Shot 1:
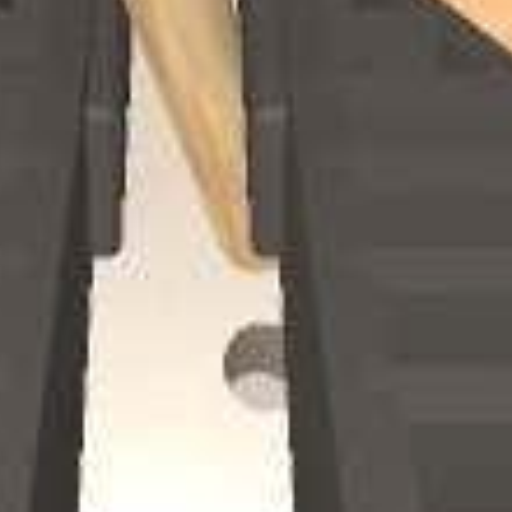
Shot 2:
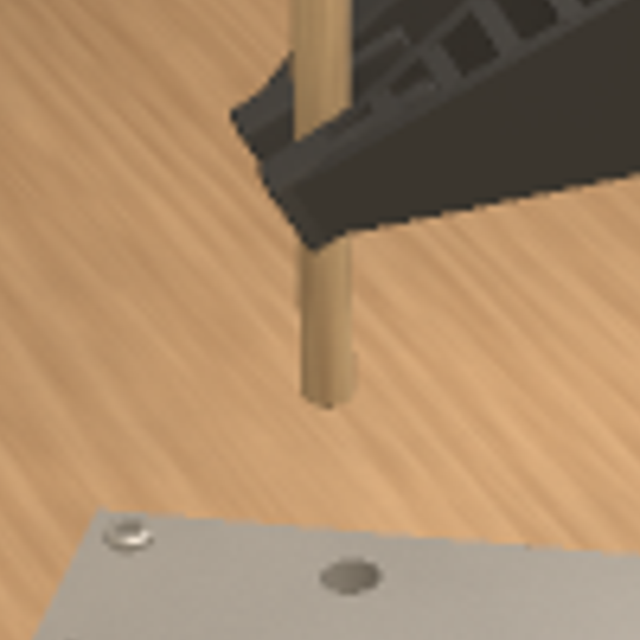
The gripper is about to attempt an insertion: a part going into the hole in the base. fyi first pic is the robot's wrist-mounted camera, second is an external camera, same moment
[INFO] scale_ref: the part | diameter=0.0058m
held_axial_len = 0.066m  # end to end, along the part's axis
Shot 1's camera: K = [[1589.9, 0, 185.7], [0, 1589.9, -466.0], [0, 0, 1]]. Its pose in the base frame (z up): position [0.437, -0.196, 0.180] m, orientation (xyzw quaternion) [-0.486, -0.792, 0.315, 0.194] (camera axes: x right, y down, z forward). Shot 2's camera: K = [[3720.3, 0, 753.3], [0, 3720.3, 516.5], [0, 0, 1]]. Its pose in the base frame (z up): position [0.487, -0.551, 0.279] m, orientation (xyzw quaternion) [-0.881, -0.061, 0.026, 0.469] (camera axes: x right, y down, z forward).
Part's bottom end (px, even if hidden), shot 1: (258, 234)
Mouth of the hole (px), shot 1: (264, 366)
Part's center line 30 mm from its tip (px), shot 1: (196, 50)
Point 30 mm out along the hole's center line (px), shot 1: (279, 236)
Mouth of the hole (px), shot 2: (350, 577)
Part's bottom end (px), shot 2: (327, 394)
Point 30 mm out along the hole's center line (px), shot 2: (337, 354)
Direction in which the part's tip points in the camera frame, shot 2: [-0.06, 0.74, 0.67]
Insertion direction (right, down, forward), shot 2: [-0.01, 0.83, 0.56]
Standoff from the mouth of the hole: 26 mm
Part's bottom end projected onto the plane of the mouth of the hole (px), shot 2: (339, 585)
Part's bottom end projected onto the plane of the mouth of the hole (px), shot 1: (248, 346)
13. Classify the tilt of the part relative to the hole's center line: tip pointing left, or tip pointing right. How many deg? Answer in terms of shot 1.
Right, 9°
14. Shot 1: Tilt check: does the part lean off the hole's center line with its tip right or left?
Right
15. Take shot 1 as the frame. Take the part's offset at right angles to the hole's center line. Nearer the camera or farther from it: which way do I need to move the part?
Nearer the camera.
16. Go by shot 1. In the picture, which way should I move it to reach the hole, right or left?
right
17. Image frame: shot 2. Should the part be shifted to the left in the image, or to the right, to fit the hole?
It should be shifted to the right.
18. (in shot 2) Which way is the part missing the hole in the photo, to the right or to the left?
It's missing it to the left.
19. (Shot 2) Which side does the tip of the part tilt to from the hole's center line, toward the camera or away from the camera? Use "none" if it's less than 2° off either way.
Away
